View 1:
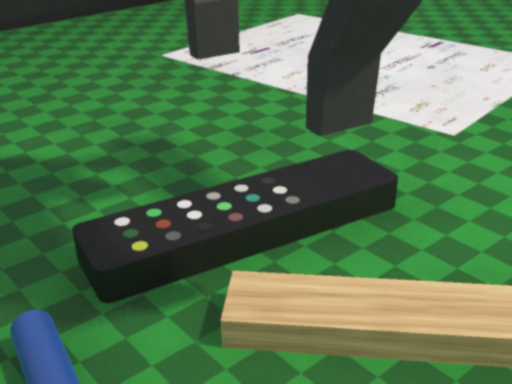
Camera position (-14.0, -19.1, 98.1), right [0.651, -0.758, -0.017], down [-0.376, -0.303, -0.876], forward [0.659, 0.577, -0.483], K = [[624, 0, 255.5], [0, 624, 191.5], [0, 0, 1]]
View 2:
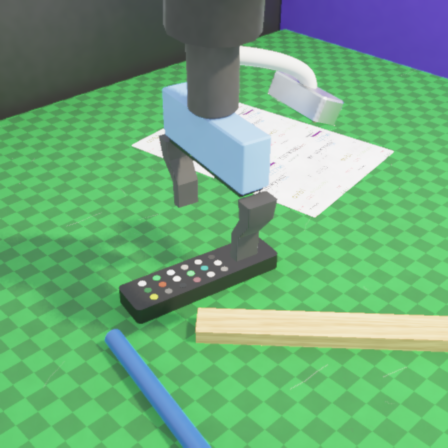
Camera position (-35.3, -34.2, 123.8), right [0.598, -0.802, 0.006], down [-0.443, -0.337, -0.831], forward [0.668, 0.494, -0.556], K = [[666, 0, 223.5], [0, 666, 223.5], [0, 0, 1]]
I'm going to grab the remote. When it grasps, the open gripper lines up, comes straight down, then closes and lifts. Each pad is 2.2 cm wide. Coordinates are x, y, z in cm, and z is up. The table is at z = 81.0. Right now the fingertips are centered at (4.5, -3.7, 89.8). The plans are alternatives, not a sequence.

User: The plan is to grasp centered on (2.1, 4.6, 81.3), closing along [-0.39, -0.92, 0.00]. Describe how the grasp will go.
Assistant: A finger hits the remote on the way in.

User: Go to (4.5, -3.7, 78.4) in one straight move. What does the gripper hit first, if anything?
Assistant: The remote

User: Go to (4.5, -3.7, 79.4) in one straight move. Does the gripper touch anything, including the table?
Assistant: Yes

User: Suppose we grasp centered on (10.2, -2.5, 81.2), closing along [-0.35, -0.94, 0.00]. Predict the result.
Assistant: It's held firmly, and lifts cleanly.

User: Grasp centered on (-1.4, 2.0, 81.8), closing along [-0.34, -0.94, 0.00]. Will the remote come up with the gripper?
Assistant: Yes

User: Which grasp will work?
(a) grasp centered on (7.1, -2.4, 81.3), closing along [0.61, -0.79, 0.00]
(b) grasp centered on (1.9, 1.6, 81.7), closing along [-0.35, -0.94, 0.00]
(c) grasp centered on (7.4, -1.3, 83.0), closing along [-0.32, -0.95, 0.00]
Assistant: (b)

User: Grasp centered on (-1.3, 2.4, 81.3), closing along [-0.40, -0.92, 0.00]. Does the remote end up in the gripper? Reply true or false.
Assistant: true

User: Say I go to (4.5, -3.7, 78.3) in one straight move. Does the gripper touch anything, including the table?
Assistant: Yes

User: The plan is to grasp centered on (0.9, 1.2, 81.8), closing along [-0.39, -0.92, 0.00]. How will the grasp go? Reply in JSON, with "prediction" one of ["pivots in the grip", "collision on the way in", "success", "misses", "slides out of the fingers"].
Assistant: {"prediction": "success"}

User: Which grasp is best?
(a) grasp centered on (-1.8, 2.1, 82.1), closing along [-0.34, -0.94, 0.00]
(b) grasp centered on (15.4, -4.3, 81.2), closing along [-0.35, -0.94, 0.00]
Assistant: (a)
